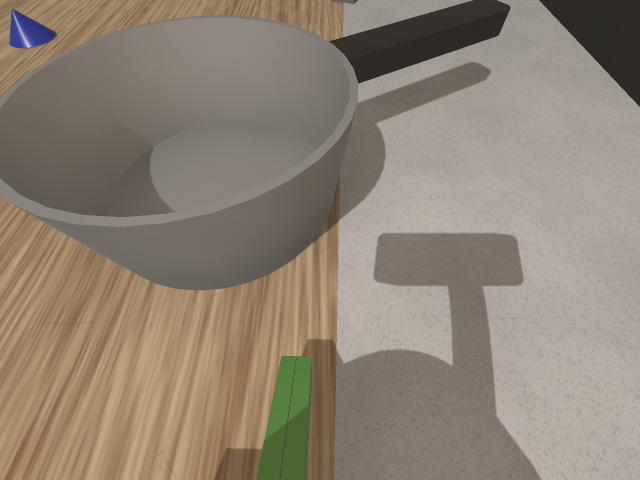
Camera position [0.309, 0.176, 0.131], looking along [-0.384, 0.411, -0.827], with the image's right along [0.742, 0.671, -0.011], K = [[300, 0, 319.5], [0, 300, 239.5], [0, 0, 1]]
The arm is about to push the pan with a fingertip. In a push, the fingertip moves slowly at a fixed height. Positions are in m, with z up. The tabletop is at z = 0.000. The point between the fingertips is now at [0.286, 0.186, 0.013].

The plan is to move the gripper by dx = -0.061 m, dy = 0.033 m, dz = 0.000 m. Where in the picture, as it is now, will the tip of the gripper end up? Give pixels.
[255, 225]

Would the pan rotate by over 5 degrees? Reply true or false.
false
